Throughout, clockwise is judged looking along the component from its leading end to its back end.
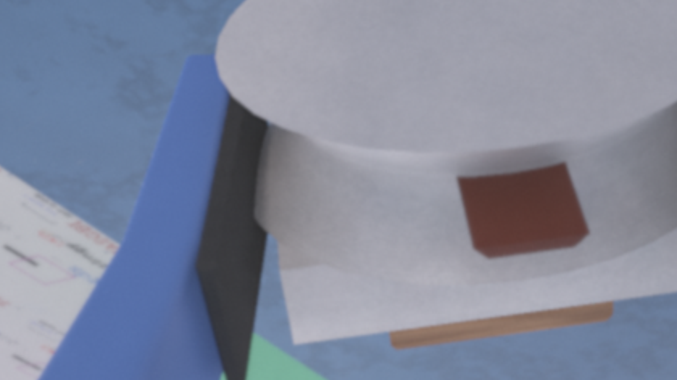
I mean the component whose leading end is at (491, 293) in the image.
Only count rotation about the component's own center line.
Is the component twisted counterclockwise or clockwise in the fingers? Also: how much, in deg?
clockwise, 9°
